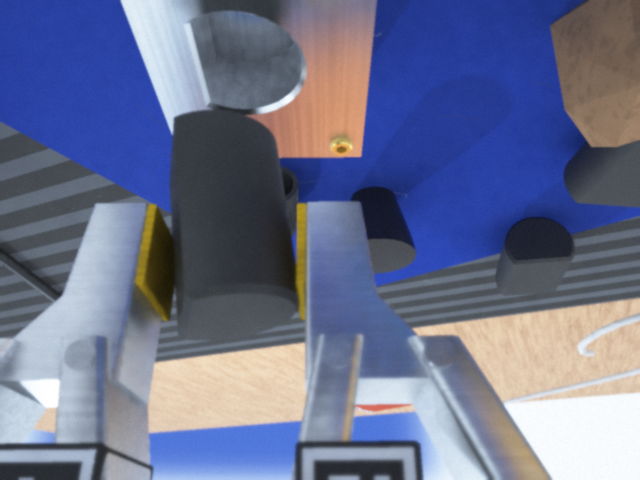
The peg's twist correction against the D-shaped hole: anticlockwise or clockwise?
The twist correction is anticlockwise.
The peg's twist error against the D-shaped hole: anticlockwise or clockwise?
The twist error is clockwise.
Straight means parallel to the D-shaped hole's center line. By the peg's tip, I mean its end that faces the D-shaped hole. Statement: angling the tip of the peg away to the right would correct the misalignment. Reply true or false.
true
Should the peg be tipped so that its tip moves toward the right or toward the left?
Its tip should move toward the right.
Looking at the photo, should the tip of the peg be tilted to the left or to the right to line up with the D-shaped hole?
To the right.
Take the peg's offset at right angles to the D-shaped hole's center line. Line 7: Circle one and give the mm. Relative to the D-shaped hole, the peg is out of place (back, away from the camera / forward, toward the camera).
Back, away from the camera, 4 mm
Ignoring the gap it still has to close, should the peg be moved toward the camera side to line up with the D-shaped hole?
Yes
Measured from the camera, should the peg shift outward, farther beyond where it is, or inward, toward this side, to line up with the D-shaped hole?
Inward
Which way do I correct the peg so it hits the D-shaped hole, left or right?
right
